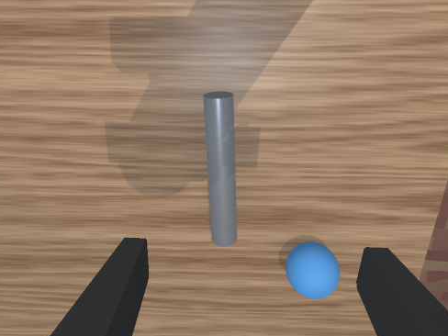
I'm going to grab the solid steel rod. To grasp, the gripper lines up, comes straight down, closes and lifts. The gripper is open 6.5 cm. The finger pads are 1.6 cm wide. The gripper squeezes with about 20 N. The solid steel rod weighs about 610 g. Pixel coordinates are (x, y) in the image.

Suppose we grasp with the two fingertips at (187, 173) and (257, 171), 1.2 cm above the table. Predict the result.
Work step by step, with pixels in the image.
Way in: clear.
The fingers overlap it by 1.4 cm from their tips.
Width at the pads: 2.5 cm
Once gripped, the pads press on it head-on.
Weight: about 610 g
Center of mass: (221, 172), 0.1 cm horizontally from the middle of where it's gripped
The pads can hold that.
Answer: It's held firmly, and lifts cleanly.
